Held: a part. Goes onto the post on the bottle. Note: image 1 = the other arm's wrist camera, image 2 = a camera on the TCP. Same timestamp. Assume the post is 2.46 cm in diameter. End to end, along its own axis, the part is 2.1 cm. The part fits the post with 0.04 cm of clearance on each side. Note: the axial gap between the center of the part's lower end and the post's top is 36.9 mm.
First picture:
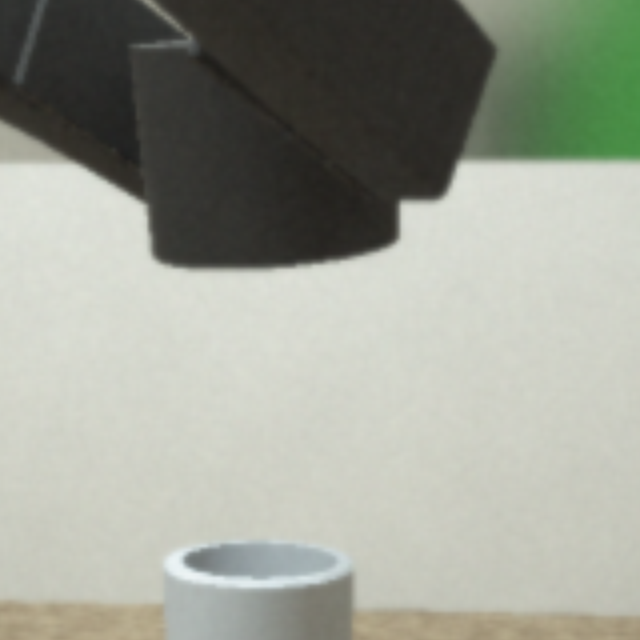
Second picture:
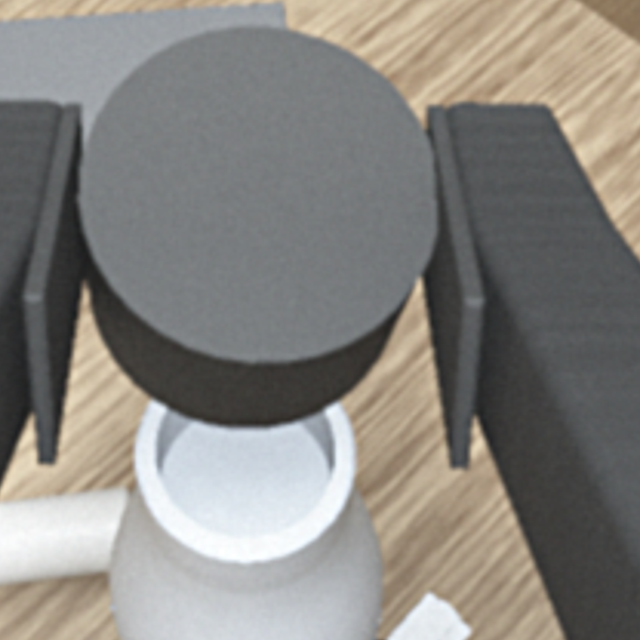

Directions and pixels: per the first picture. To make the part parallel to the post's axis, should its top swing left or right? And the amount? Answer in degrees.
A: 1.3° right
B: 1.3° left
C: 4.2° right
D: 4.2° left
C
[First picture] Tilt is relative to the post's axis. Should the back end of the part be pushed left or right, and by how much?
Right, 4.2°
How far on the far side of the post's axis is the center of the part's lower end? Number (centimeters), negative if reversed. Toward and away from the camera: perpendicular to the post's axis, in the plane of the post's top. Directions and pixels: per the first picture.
0.1
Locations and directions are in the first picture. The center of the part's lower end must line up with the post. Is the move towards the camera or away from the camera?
towards
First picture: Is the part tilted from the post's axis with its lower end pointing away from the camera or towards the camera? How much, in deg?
8.6° away
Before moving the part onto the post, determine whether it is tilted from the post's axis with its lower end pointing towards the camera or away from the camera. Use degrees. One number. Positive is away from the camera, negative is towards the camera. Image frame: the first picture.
8.6
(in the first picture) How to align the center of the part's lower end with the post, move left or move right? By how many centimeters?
0.2 cm left
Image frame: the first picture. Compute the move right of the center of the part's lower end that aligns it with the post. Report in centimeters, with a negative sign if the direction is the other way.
-0.2
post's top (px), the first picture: [259, 559]
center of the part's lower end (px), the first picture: [275, 246]
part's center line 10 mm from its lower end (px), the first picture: [269, 151]
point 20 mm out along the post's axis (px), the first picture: [260, 397]
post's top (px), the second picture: [245, 449]
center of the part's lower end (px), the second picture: [244, 273]
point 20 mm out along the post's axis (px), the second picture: [244, 372]
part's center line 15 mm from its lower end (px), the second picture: [255, 214]
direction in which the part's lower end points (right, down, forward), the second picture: [-0.04, 0.46, 0.89]
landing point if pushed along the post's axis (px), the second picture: [245, 431]
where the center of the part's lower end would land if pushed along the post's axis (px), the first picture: [271, 557]
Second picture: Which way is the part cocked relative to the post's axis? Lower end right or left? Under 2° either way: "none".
left
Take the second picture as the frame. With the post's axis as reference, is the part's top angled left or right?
right
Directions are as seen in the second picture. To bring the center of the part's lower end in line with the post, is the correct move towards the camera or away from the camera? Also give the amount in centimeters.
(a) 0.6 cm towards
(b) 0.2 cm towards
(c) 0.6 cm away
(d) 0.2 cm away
b
